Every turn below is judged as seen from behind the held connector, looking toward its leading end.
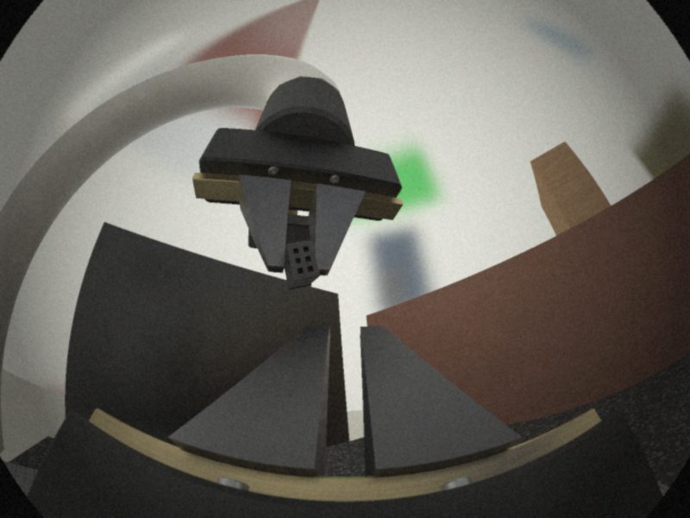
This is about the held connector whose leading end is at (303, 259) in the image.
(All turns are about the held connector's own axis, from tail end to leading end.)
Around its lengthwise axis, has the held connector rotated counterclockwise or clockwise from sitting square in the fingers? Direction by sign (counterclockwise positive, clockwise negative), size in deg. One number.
-14.7
